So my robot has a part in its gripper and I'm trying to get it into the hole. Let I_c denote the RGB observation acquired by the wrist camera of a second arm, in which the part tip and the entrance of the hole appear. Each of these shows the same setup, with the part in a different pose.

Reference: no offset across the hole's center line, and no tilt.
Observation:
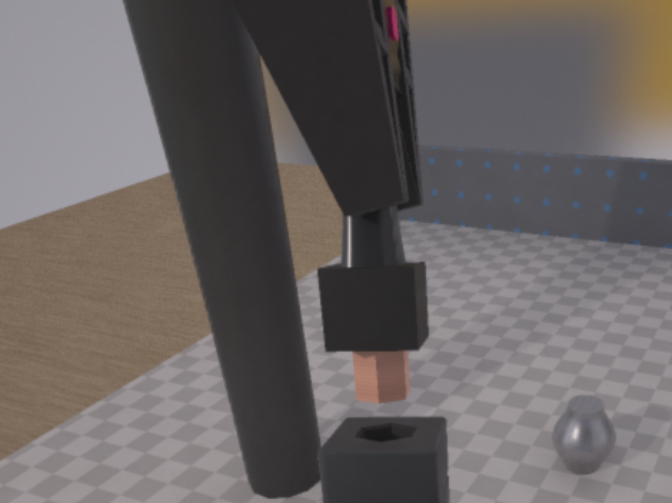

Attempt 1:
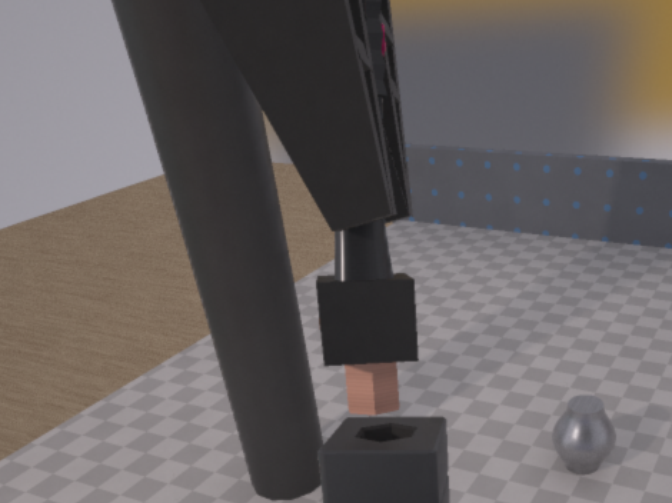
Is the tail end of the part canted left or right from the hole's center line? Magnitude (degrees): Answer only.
0.0°
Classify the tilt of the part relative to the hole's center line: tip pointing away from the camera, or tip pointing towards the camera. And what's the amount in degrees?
0.0°
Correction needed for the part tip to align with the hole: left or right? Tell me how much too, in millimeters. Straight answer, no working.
1.7 mm right
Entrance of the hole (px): [386, 432]

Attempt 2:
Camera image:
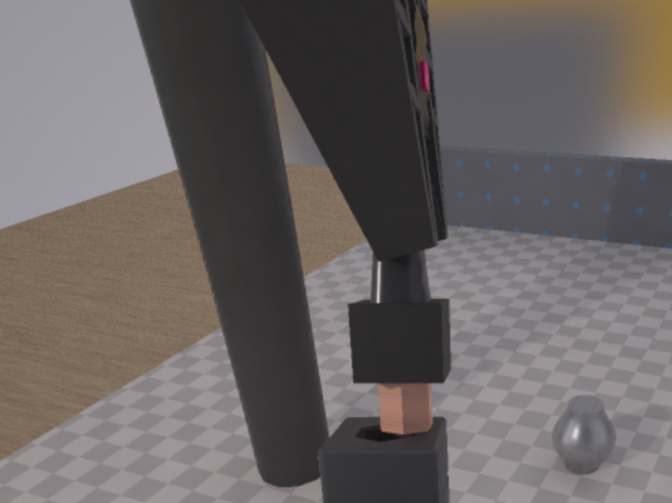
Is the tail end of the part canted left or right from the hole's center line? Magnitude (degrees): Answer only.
0.8° right
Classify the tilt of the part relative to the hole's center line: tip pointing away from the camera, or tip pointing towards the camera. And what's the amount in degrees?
2.9° towards
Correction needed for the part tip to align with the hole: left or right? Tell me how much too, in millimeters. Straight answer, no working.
3.2 mm left
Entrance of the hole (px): [386, 432]

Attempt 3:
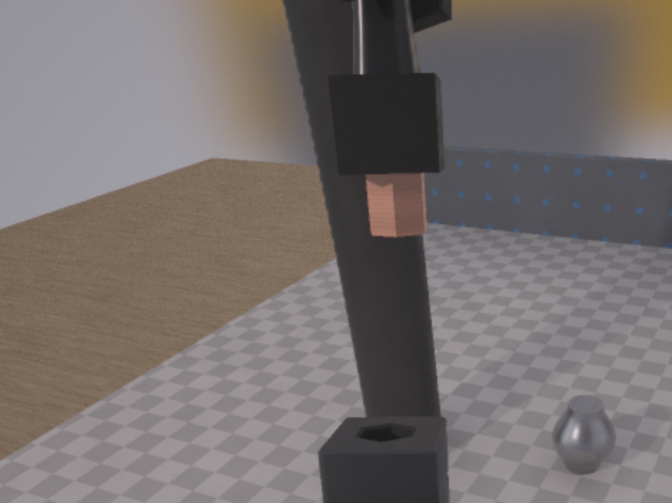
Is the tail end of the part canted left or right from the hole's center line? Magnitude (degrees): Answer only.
1.1° left
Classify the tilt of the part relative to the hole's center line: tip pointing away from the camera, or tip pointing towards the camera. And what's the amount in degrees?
6.5° away
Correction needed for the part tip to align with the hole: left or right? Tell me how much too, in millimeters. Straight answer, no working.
3.8 mm left
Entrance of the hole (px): [386, 432]

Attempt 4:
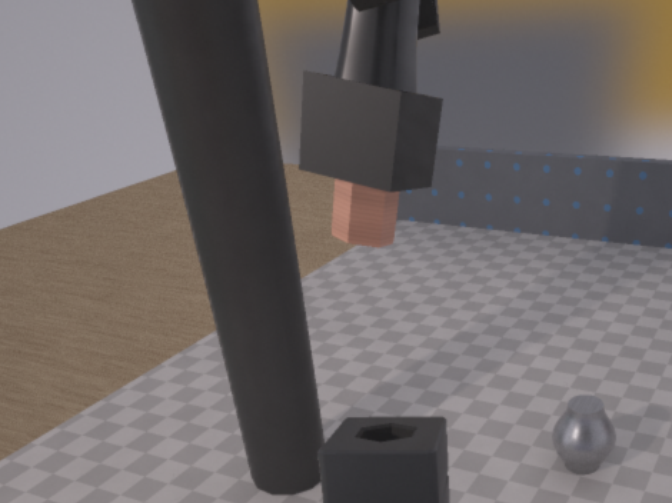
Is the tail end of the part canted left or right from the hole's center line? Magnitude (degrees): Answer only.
9.8° right
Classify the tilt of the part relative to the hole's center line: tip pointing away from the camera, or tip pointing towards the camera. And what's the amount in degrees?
10.9° away
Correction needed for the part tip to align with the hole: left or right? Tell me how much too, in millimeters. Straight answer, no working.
1.4 mm right
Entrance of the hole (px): [386, 432]
